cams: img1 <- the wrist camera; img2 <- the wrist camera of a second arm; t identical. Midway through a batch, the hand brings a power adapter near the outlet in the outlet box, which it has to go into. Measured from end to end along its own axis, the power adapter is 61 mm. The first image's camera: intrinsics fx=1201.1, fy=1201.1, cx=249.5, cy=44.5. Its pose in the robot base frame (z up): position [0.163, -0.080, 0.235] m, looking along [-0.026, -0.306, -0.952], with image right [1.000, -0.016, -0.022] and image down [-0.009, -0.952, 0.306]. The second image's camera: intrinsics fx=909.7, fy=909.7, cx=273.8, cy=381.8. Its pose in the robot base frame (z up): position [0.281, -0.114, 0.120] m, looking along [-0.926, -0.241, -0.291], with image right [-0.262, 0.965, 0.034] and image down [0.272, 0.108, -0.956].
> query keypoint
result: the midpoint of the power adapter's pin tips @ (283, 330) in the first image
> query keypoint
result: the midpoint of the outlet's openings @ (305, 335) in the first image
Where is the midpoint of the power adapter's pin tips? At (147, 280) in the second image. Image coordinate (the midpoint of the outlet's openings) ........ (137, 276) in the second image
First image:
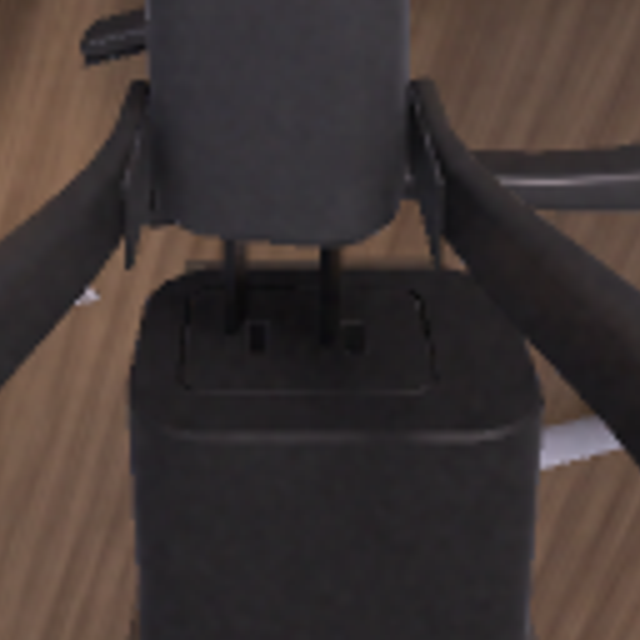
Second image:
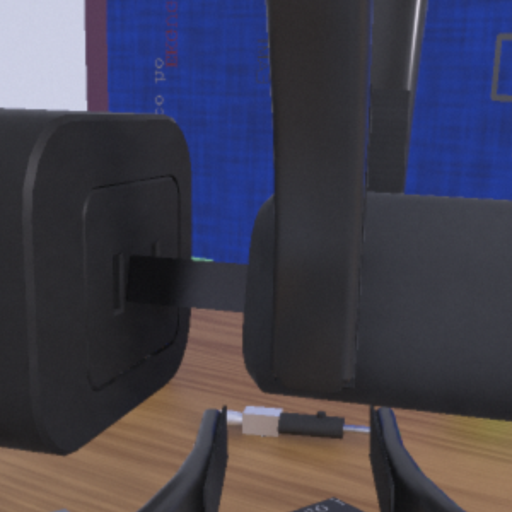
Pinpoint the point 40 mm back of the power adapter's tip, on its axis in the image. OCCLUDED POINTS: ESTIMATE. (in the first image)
(281, 40)
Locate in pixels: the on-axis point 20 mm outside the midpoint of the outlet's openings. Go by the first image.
(305, 195)
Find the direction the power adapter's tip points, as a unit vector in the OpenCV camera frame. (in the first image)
[0.02, 0.95, 0.31]
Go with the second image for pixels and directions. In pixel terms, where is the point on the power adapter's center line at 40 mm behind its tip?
(431, 305)
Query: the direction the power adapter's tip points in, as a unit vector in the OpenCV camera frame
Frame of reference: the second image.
[-0.96, -0.11, 0.24]
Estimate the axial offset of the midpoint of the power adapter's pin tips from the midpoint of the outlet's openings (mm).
0.2 mm
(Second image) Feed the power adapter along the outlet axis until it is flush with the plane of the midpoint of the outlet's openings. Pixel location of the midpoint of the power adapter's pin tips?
(146, 280)
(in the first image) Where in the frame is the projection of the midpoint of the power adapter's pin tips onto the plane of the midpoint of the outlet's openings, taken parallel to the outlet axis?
(283, 331)
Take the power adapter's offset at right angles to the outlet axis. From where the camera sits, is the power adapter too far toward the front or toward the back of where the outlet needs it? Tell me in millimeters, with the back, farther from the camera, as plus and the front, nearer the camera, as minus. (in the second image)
+3.1 mm
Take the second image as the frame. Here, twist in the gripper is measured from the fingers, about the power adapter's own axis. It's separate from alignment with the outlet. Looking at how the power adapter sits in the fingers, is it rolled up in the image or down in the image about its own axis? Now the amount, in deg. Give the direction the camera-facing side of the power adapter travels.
up, 13 deg
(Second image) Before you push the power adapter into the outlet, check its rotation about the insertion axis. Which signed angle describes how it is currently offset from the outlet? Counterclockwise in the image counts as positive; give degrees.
-13°
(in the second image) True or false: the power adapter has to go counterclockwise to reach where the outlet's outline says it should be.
True.
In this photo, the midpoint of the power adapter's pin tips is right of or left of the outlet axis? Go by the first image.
left
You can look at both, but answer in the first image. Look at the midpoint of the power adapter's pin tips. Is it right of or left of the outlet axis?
left
